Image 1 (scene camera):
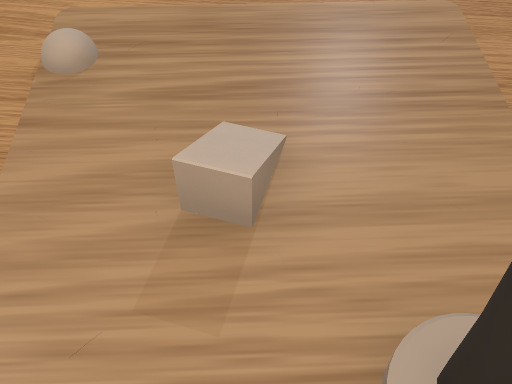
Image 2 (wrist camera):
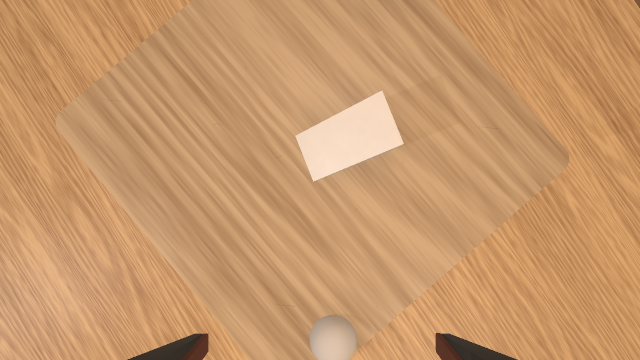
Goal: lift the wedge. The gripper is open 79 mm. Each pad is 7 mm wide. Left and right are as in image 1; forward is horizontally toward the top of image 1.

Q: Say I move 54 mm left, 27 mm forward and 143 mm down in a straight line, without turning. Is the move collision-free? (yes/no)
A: yes
